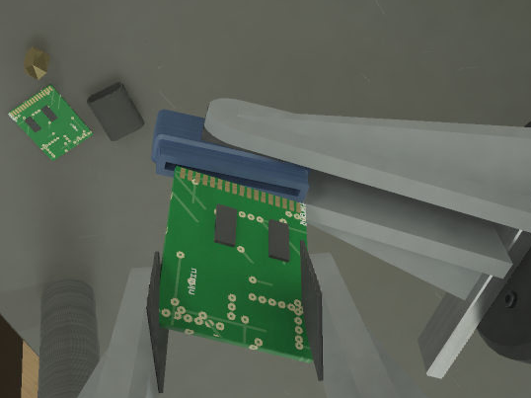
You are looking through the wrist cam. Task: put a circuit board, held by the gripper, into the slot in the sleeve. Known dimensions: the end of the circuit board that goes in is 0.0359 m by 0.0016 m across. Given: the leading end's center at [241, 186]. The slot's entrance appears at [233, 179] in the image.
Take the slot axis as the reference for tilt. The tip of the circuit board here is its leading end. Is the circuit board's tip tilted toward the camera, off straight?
Yes.

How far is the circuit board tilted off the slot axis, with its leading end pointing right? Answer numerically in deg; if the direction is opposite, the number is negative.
6

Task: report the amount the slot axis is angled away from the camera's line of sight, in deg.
32°

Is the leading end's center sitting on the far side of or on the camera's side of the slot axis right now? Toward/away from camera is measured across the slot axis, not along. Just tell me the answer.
Far side

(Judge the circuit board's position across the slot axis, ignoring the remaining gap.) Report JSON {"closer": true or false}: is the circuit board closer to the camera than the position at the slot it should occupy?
{"closer": false}

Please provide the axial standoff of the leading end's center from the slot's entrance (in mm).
2 mm

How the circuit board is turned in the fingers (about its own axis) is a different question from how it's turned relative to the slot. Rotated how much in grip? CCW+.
-24°

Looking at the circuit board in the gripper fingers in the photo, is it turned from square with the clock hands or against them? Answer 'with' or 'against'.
with

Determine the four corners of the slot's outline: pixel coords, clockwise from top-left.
[165, 161], [300, 189], [298, 196], [163, 169]

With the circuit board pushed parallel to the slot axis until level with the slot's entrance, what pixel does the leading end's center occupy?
[240, 183]

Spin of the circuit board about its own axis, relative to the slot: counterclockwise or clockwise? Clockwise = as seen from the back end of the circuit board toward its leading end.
Clockwise

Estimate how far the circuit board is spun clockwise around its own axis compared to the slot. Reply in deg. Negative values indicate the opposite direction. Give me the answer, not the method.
5

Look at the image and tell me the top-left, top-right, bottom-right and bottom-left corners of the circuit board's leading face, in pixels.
[176, 165], [305, 203], [302, 207], [174, 169]

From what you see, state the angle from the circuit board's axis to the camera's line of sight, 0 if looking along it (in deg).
45°

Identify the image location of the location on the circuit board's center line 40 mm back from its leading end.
[235, 316]

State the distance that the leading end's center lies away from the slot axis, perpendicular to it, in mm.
2 mm
